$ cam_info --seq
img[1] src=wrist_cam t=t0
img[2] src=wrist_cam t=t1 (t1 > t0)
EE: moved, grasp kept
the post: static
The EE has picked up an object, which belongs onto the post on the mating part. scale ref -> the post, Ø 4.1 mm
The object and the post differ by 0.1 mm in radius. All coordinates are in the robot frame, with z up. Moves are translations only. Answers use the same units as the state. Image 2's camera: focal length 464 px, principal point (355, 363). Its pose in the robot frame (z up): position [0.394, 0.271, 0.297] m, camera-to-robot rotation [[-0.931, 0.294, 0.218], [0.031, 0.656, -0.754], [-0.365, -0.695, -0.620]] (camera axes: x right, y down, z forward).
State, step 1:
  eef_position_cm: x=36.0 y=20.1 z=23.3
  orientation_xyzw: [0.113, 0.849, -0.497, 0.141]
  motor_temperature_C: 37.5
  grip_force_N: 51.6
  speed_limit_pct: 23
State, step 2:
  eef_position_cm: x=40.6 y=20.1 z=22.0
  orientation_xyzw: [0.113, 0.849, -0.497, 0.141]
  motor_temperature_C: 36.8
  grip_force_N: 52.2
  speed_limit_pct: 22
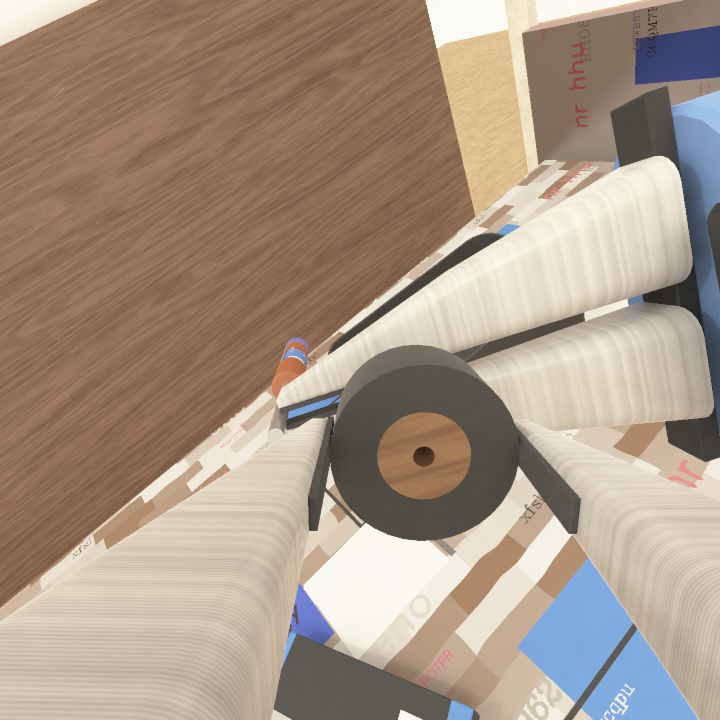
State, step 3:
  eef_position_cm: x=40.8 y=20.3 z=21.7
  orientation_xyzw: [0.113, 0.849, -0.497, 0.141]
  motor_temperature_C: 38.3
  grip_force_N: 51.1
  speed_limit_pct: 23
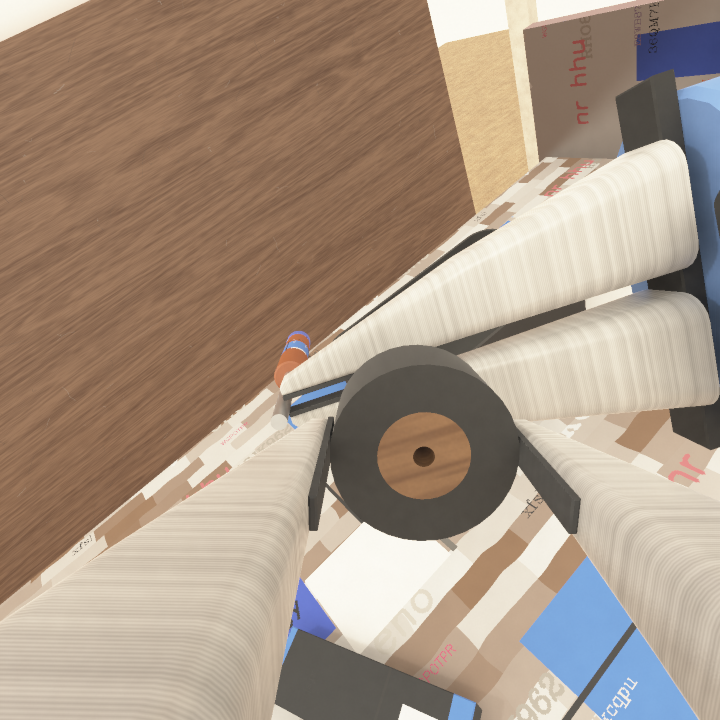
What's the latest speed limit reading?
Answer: 23%
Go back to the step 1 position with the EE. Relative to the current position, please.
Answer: x=-4.8 y=-0.2 z=1.6
